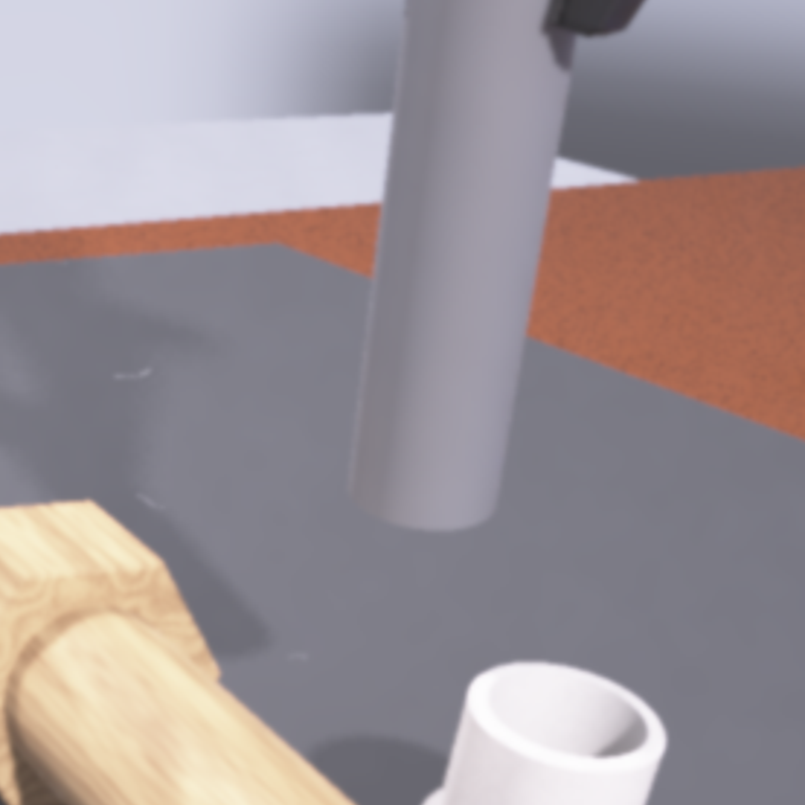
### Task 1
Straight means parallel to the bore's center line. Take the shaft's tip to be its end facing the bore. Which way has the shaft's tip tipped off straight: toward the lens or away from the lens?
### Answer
Away from the lens, by 3°.

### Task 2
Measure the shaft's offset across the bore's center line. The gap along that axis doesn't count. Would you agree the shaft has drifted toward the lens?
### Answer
No

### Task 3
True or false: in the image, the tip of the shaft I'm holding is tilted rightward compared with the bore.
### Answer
True

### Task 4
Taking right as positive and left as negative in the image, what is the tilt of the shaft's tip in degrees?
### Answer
4°

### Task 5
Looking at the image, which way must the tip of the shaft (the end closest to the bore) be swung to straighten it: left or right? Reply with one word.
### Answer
left

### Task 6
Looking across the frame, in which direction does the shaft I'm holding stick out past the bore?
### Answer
To the left.

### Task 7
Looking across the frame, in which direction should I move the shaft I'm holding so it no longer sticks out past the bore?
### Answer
To the right.

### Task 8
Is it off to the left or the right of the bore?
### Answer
left
